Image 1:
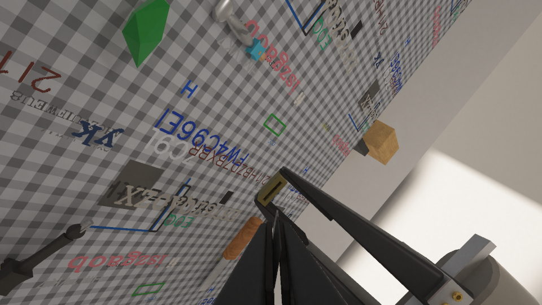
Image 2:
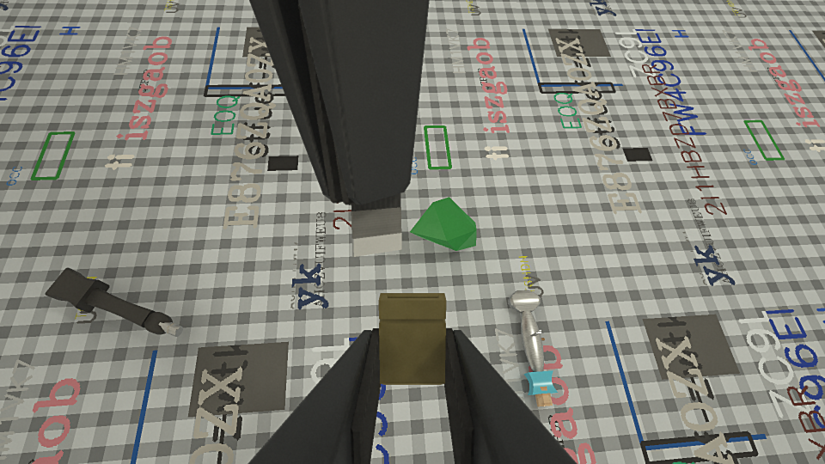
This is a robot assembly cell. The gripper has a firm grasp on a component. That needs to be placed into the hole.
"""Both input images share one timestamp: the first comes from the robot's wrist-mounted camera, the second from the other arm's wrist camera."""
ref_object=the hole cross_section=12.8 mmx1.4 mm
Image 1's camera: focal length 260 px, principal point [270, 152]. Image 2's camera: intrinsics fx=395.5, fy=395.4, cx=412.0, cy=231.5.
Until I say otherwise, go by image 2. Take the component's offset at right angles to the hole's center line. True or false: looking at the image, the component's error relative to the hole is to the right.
False

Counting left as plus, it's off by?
8.2 mm

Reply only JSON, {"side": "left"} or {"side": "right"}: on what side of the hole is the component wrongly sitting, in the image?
{"side": "left"}

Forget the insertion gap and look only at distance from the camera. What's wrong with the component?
Too close to the camera.
